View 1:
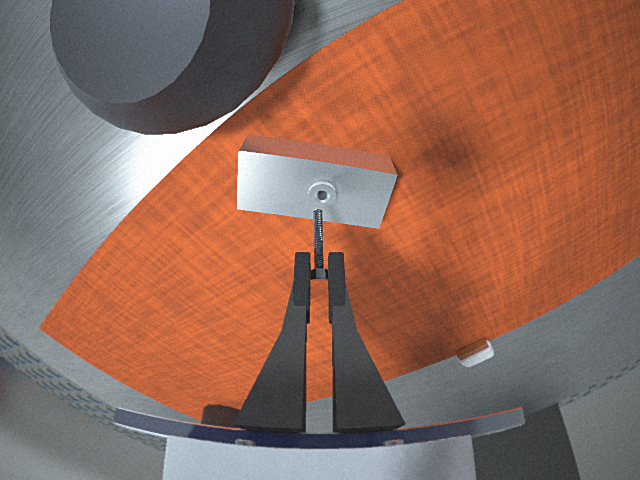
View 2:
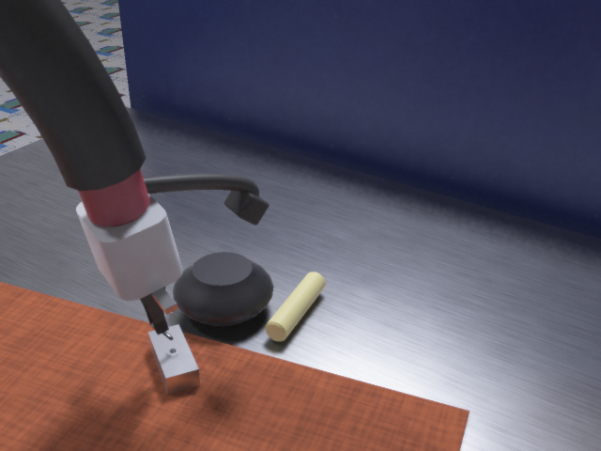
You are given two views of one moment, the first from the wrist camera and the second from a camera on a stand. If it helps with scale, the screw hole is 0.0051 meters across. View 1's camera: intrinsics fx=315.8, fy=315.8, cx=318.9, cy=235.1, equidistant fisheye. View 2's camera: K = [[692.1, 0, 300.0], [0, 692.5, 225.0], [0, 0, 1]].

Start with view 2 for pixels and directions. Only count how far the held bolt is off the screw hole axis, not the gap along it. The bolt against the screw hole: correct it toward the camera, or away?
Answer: toward the camera

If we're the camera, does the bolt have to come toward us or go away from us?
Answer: toward us

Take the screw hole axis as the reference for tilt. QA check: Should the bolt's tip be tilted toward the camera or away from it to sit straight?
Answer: The tip should be tilted 14.0° toward the camera.

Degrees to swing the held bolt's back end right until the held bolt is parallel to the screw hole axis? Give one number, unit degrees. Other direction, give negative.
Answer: 29.7

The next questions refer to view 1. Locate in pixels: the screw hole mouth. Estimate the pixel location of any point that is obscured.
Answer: [322, 196]

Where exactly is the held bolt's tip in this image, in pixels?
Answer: [317, 210]

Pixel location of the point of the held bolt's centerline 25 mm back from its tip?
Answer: [319, 270]

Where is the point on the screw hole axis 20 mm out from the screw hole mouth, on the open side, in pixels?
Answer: [322, 223]

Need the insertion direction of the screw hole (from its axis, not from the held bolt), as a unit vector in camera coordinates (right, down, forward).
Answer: [0.00, -0.63, 0.78]

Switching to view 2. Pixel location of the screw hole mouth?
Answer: [172, 350]

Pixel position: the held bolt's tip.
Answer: [171, 338]

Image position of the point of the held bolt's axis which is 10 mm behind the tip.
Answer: [165, 333]

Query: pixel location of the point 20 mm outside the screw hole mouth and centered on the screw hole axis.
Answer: [171, 334]

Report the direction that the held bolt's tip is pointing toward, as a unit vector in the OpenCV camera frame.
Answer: [0.43, 0.57, 0.70]

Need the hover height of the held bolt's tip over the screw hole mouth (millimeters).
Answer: 13 mm

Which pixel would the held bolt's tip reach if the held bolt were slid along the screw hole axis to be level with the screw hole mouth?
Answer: [172, 349]

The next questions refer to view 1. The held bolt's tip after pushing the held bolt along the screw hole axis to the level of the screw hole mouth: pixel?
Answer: [317, 194]
